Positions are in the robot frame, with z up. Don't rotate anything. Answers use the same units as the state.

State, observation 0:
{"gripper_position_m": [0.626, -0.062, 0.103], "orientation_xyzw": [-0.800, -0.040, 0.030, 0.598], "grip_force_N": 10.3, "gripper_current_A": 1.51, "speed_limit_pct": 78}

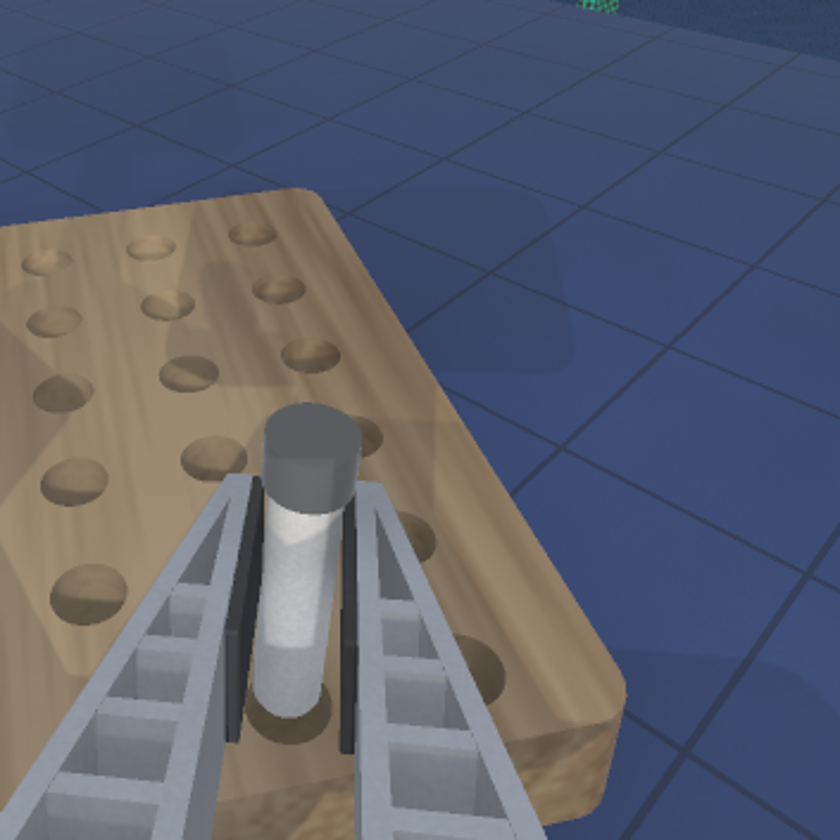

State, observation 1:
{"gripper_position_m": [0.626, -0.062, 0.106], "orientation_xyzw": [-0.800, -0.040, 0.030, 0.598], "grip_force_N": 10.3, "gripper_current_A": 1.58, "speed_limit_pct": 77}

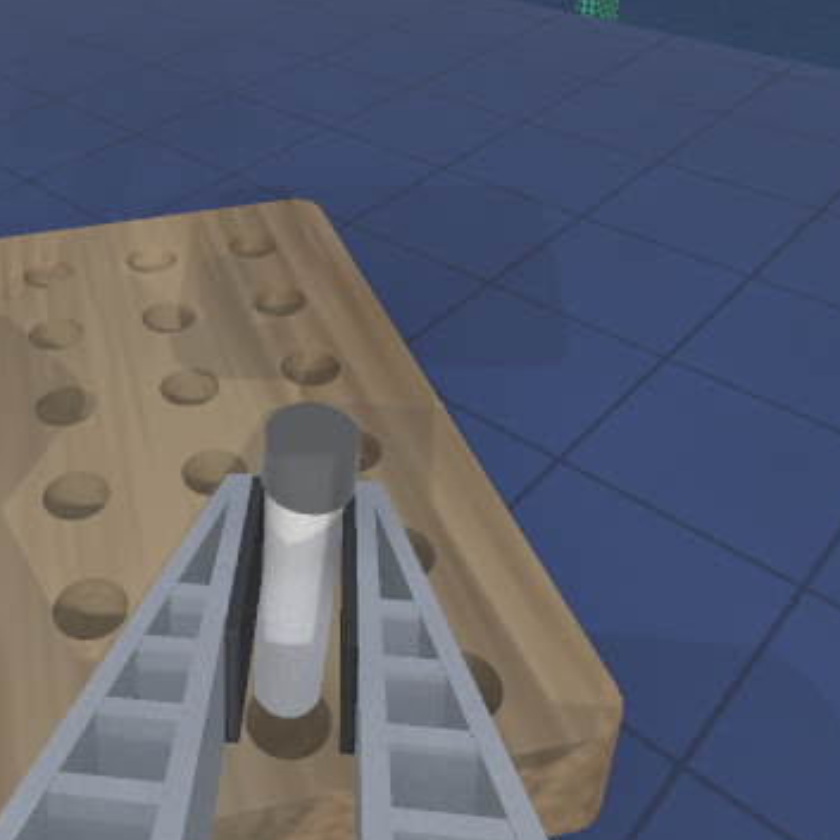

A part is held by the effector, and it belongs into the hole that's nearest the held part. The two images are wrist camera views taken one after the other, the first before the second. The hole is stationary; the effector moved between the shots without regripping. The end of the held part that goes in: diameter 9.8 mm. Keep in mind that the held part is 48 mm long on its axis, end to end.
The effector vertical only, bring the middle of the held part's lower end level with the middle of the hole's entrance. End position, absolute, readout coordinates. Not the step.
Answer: [0.626, -0.062, 0.099]
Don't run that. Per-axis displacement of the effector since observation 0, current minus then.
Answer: [0.000, 0.000, 0.003]
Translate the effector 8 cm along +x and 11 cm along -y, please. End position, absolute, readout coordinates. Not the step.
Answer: [0.706, -0.172, 0.106]
